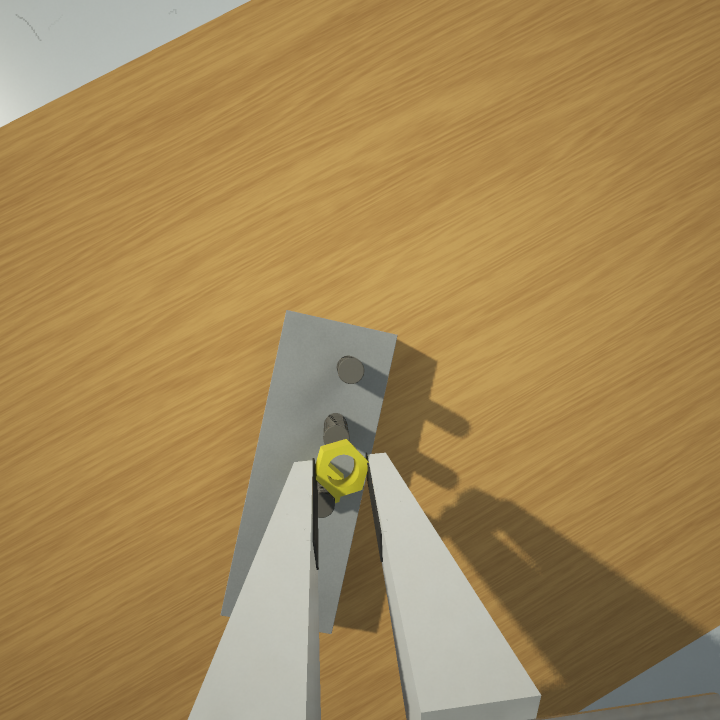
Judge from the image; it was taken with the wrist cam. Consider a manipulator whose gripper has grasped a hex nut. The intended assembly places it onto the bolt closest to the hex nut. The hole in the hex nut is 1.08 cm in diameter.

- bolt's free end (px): (336, 438)
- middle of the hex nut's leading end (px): (338, 464)
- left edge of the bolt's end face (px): (323, 438)
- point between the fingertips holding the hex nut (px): (341, 468)
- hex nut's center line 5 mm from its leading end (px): (341, 468)
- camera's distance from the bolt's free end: 15.9 cm
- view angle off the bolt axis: 12°
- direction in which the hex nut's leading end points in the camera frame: [-0.21, -0.02, 0.98]

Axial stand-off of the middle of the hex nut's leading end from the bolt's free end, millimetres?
Can't tell exactly when looking along the axis: roughly 4 to 21 mm. A side view would settle it.
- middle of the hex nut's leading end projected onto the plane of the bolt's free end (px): (338, 458)
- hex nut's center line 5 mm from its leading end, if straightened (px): (339, 468)

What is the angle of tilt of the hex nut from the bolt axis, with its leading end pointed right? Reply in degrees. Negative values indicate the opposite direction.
-8

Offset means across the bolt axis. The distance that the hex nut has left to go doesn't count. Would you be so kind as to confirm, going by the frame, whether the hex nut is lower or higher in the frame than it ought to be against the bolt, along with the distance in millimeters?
Lower, 7 mm
